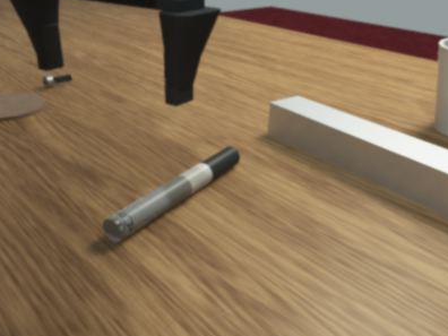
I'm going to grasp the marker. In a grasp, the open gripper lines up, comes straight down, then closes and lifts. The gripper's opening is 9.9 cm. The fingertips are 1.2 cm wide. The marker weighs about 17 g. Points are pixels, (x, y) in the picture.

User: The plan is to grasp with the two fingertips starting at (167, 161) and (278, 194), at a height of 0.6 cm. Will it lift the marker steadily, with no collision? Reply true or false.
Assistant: true
